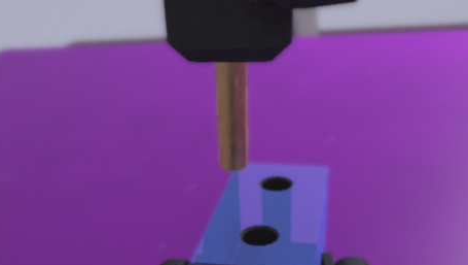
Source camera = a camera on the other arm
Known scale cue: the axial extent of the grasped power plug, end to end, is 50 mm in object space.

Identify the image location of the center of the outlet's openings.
[268, 207]
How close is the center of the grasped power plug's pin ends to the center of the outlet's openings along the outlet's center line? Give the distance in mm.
10.9 mm
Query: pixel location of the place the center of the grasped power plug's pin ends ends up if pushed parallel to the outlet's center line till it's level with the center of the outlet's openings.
[237, 199]
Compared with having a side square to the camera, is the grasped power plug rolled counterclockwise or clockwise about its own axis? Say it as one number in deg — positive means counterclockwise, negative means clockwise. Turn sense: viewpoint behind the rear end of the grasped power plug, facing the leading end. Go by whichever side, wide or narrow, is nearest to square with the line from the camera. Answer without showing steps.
-1
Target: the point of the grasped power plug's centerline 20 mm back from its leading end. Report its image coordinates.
[230, 15]
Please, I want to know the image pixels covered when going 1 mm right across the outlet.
5.7
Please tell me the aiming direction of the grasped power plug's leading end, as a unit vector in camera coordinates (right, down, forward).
[-0.01, 0.83, 0.56]
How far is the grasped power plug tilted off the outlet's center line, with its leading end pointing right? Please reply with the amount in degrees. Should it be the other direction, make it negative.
-1
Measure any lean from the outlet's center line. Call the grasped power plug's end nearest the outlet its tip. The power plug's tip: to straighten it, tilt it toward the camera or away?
Toward, by 2°.
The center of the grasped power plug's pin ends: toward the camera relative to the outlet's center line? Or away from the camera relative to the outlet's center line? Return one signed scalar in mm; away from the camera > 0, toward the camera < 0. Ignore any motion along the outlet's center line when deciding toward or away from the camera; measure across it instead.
+3.3
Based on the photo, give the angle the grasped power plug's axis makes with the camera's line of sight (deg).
67°
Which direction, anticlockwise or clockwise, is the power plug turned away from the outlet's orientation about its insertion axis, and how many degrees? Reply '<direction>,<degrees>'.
anticlockwise,11
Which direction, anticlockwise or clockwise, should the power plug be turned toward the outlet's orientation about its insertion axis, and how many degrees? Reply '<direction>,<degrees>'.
clockwise,11
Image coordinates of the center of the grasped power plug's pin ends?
[234, 141]
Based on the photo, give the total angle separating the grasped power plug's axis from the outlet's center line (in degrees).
2°
